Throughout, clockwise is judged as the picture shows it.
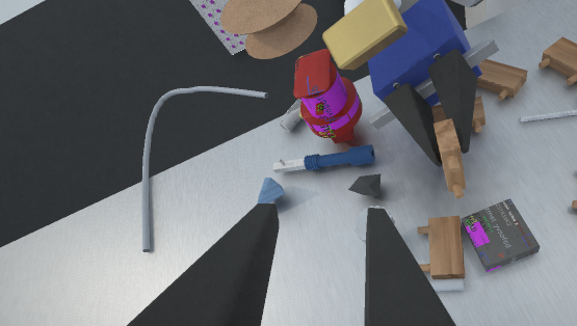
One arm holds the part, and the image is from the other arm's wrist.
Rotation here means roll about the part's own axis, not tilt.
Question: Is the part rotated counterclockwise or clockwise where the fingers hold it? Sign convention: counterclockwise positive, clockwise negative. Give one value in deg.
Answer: -22

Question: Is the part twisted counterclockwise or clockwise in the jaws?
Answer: Clockwise

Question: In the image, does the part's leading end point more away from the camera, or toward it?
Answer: Toward
